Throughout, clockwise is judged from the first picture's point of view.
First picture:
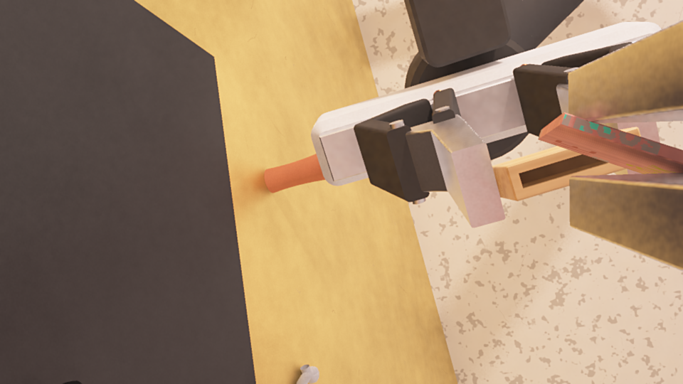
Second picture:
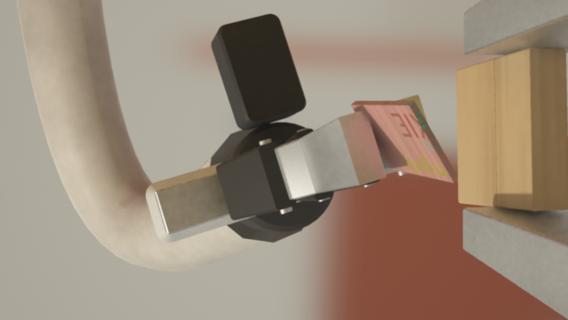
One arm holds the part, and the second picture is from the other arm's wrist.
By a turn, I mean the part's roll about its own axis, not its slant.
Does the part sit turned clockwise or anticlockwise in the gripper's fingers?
clockwise

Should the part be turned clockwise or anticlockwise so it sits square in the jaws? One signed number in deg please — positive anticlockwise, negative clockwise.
20
